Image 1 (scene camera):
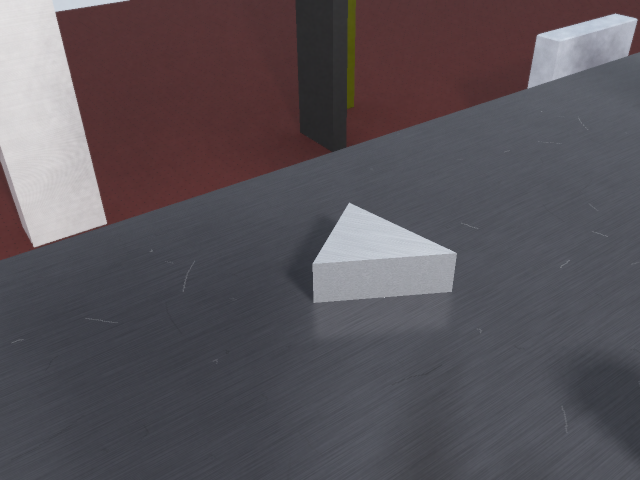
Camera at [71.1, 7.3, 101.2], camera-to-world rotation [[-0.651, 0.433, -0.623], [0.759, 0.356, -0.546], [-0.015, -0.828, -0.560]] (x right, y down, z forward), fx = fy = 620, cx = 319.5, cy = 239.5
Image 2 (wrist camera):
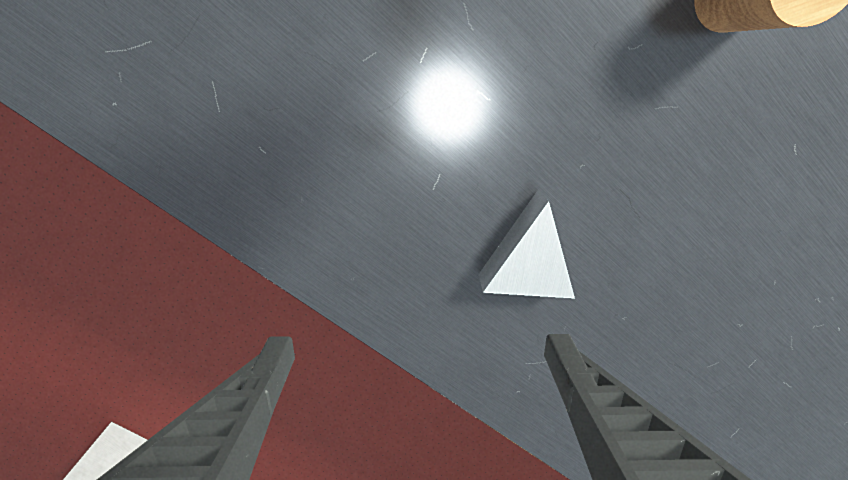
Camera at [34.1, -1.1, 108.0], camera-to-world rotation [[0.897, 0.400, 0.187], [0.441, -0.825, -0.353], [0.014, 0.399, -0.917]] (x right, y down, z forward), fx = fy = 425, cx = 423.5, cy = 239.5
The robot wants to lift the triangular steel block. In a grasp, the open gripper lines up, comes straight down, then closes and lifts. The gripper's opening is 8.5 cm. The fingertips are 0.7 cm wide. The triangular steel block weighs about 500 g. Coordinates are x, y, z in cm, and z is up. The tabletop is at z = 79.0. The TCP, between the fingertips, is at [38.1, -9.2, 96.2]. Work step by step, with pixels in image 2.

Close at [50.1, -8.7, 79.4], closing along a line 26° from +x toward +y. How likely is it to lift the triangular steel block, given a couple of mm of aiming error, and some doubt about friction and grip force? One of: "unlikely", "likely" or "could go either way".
Open fingertips: [508, 257] and [620, 256]
Their height above the table: 0.4 cm
Way in: a finger hits the triangular steel block at [512, 277].
Answer: unlikely
